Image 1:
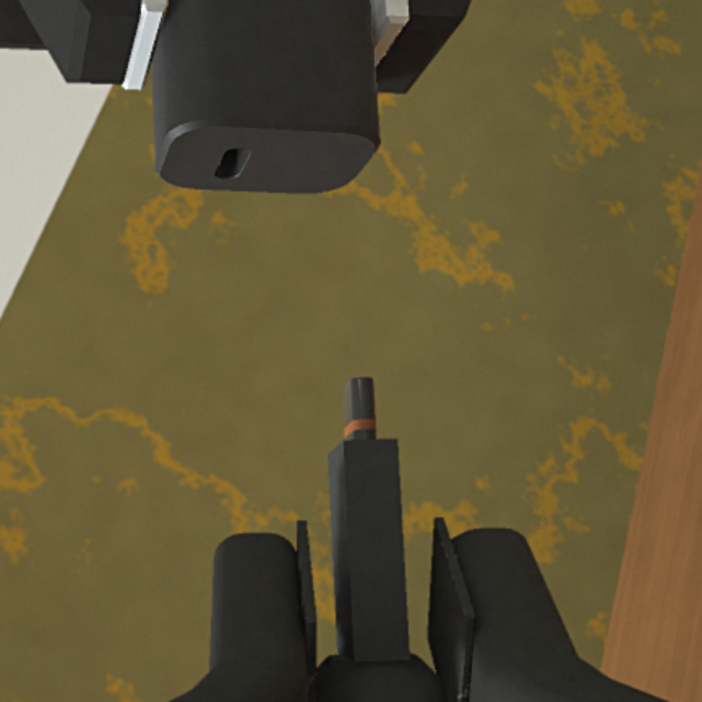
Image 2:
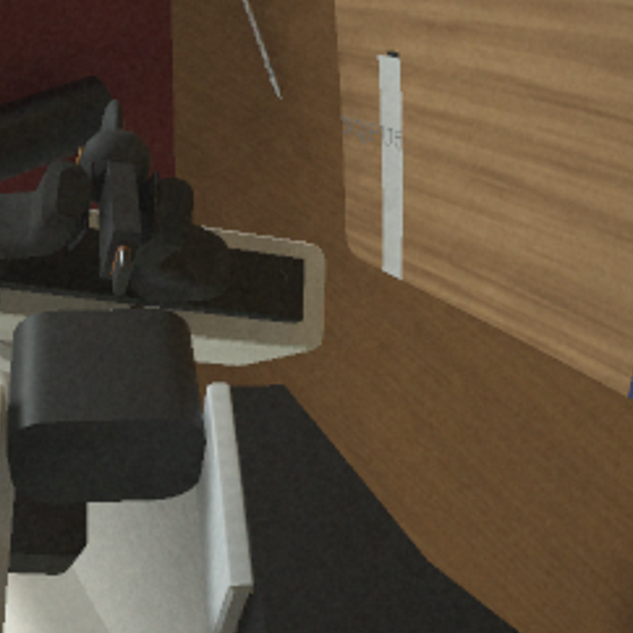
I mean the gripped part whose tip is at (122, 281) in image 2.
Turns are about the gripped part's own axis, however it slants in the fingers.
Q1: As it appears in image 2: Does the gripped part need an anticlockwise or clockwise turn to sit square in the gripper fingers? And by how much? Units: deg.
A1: Clockwise, 3°
